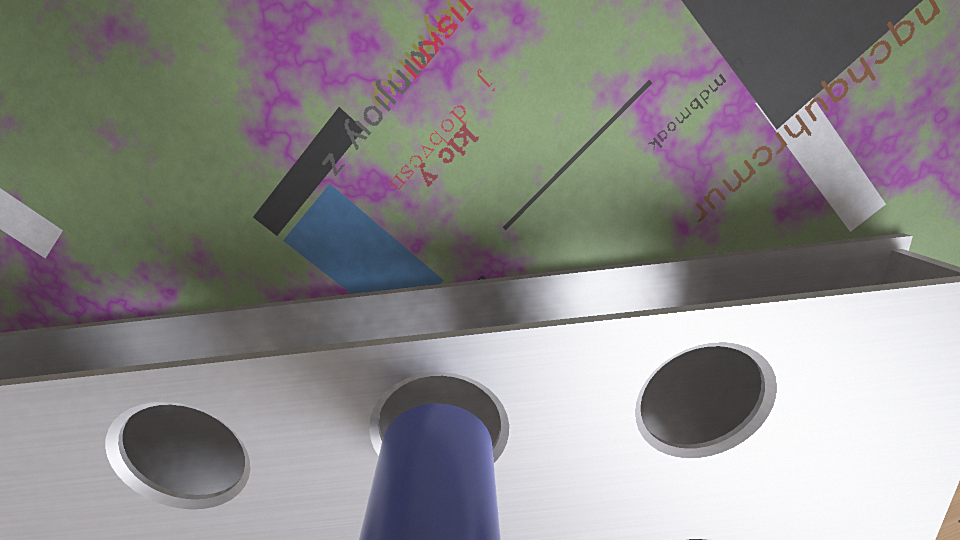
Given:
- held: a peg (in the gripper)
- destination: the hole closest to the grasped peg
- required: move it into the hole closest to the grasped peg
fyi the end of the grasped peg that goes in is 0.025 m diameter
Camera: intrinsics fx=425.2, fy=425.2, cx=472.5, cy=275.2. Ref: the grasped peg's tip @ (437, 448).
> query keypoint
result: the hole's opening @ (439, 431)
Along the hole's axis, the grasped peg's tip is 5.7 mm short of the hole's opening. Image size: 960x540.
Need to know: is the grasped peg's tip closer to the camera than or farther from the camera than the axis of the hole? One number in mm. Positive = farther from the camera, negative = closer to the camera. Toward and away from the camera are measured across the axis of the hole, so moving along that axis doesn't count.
-0.2
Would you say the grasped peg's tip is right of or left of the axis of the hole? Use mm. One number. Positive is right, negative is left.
-0.3
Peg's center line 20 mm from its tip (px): (431, 529)
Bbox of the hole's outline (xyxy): [377, 379, 501, 478]
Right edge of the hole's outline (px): (501, 434)
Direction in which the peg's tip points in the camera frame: [-0.02, -0.37, 0.93]
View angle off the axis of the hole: 42°
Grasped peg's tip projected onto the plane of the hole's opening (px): (438, 430)
